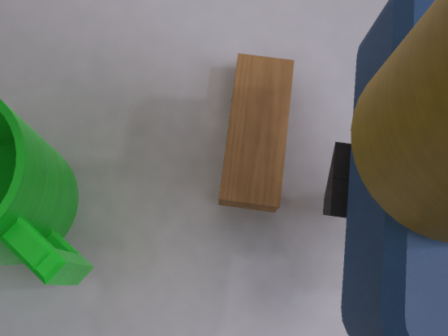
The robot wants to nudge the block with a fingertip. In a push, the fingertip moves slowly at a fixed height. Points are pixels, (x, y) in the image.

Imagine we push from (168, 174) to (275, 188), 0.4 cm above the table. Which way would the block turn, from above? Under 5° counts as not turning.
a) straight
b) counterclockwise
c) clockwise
b
